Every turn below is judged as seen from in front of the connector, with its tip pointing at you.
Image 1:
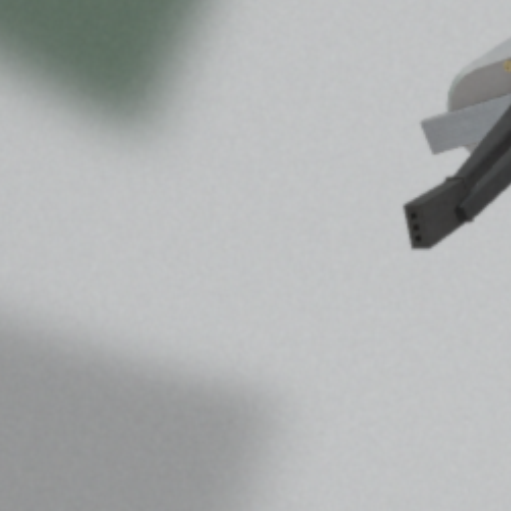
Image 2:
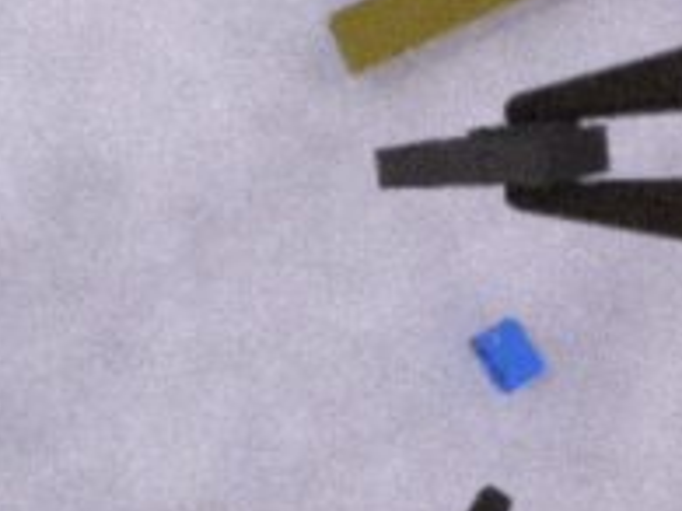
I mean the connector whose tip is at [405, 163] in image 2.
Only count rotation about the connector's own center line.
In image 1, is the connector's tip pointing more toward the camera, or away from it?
toward
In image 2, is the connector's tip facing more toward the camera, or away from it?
away
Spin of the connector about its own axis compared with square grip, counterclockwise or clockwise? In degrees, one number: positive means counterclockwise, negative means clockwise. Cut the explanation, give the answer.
-9
